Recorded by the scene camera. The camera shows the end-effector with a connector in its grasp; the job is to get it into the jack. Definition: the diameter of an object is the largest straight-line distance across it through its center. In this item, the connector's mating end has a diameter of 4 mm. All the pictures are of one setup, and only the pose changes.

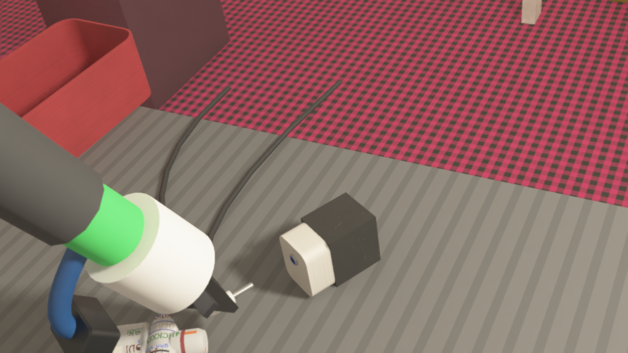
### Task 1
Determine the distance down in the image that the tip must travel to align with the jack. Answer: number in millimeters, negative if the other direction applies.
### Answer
0.0
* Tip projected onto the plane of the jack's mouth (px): (292, 260)

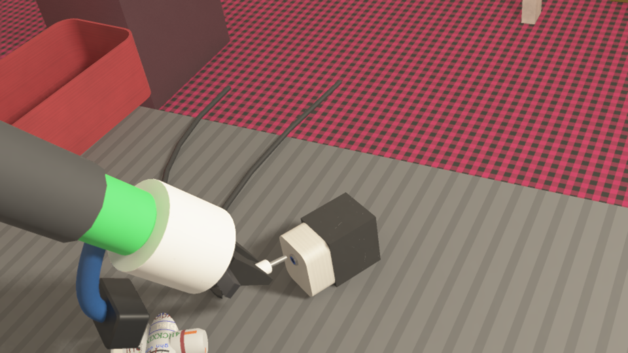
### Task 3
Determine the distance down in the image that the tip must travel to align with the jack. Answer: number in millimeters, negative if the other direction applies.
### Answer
4.7
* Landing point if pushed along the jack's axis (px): (291, 254)

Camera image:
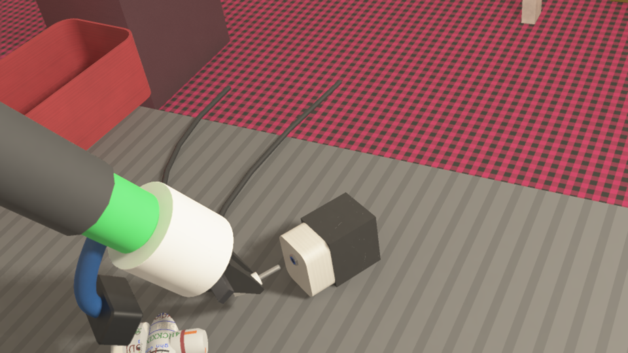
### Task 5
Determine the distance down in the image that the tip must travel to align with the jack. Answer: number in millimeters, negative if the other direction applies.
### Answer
1.2
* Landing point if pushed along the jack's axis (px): (291, 259)

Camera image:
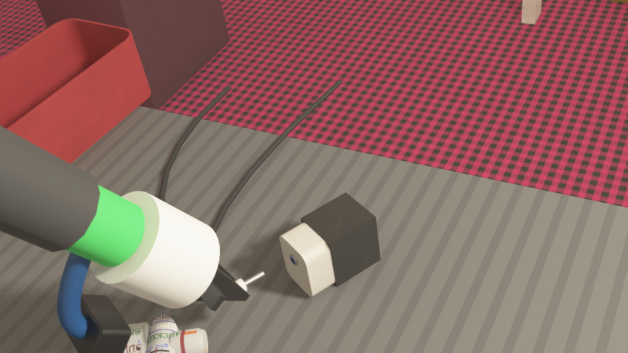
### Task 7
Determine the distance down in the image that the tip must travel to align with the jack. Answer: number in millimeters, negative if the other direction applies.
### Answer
3.0
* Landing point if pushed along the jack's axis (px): (291, 256)

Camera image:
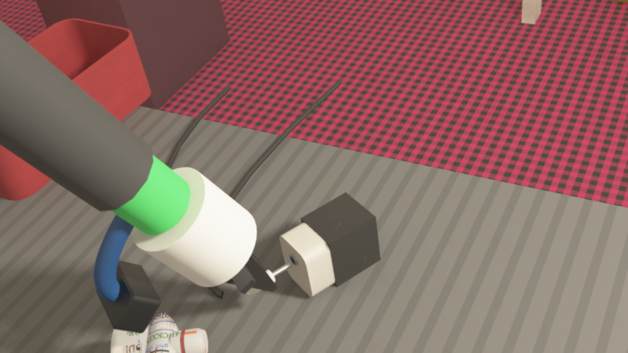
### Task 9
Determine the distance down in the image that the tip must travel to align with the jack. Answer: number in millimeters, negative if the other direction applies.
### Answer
-1.6
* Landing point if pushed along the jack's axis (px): (293, 262)

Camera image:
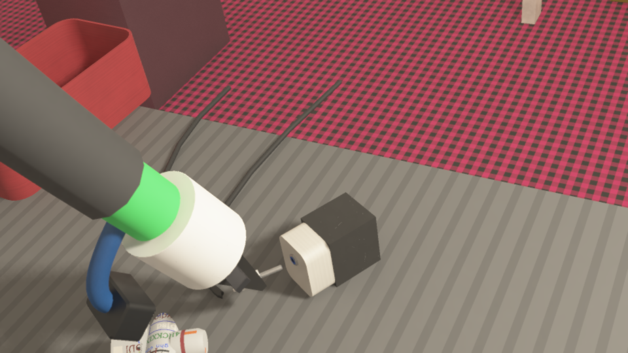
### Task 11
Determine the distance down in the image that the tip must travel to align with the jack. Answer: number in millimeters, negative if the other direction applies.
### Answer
0.0
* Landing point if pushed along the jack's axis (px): (292, 260)
